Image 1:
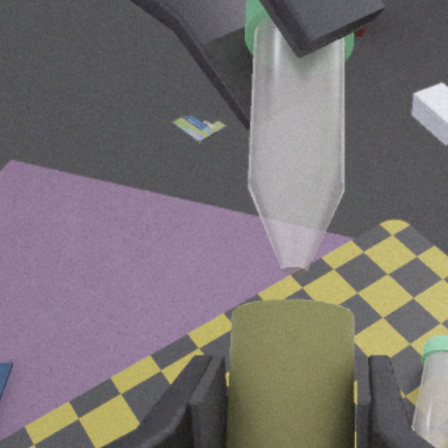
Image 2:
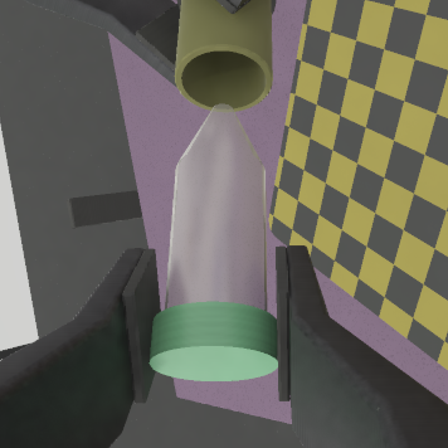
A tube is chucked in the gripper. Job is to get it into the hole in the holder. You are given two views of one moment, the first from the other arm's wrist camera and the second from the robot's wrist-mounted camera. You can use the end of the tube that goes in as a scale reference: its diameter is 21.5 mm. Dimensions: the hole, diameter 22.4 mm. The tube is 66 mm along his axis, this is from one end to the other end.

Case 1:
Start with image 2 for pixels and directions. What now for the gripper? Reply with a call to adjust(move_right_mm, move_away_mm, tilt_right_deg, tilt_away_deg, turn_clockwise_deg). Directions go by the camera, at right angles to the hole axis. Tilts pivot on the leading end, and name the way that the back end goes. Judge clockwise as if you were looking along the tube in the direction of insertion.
adjust(0.0, 0.0, 0, 0, 0)
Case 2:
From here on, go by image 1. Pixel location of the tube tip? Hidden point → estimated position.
(294, 270)
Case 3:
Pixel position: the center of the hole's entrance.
(293, 314)
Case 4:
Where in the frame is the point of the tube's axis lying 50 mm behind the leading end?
(299, 68)
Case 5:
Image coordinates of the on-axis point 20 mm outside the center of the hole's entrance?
(295, 226)
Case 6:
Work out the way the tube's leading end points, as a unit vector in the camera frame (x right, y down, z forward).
[0.00, 0.97, -0.22]
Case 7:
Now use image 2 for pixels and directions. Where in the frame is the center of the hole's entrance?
(223, 81)
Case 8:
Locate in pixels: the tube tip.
(222, 110)
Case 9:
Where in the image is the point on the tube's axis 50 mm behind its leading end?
(216, 292)
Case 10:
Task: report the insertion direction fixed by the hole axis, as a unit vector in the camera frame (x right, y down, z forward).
[-0.01, -0.87, 0.50]
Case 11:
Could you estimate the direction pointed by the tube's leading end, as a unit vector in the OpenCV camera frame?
[-0.01, -0.87, 0.50]
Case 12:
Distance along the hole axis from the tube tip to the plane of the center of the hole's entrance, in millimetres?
9.8 mm
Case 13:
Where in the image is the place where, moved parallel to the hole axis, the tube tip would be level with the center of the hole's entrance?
(223, 81)
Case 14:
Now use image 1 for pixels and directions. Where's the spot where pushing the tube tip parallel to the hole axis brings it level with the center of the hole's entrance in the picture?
(293, 314)
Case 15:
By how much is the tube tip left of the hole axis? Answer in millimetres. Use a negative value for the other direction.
0.0
